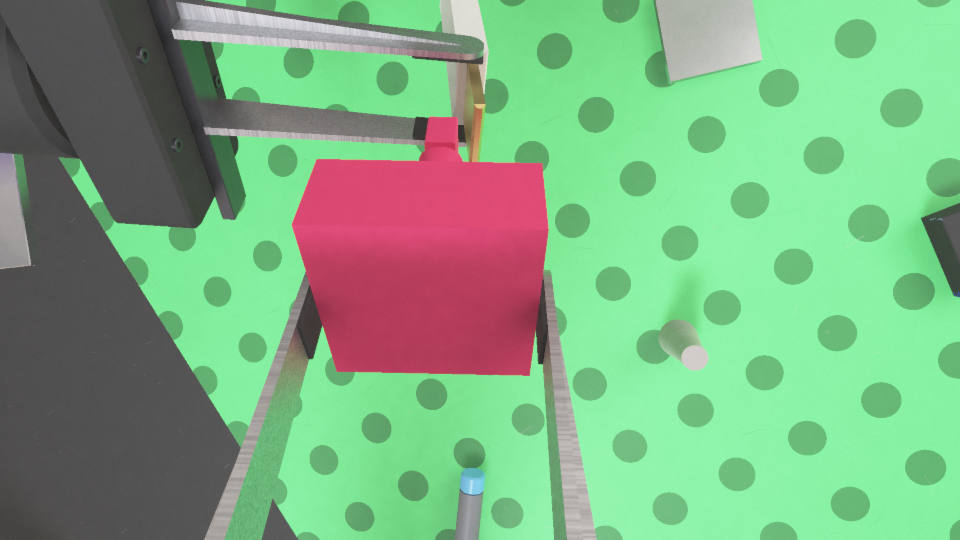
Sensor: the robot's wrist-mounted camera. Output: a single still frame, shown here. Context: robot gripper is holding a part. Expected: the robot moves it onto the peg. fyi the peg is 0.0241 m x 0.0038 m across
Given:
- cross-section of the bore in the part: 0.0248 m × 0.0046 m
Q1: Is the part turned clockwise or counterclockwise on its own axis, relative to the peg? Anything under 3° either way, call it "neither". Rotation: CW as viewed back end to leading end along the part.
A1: Counterclockwise

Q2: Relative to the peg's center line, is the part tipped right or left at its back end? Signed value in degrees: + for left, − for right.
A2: 6

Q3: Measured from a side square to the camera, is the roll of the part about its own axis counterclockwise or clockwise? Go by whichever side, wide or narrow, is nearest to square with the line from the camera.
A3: Counterclockwise

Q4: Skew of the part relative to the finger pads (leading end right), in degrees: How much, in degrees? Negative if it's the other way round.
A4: 0

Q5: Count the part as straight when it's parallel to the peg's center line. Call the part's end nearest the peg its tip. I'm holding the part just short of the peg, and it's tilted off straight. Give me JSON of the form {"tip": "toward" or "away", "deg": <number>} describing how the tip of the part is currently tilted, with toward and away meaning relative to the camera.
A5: {"tip": "away", "deg": 3}

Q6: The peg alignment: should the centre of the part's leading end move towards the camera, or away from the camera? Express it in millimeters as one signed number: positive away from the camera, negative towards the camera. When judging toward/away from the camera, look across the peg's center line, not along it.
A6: -5.0

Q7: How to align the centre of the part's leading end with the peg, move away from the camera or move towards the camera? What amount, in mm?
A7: Towards, 5.0 mm

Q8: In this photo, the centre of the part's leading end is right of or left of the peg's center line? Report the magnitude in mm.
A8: Left, 11.8 mm

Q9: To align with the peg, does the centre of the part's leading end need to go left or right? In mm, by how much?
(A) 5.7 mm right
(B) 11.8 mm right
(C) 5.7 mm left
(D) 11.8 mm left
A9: B

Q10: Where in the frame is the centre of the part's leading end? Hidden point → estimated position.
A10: (444, 154)

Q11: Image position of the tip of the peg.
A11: (477, 136)

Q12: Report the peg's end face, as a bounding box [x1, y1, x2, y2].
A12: [471, 108, 482, 162]

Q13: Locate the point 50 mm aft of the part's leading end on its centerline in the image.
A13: (433, 256)

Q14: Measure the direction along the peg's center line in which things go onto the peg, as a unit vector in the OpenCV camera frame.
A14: [-0.10, -0.74, 0.66]

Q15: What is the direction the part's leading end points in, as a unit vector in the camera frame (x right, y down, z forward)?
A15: [0.02, -0.71, 0.70]

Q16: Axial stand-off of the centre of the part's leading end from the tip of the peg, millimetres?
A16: 1.3 mm

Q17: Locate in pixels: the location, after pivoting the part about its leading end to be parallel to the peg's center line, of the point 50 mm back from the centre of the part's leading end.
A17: (453, 261)

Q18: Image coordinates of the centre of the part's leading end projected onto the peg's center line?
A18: (477, 138)

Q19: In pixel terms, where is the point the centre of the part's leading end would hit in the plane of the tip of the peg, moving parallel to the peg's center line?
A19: (444, 152)
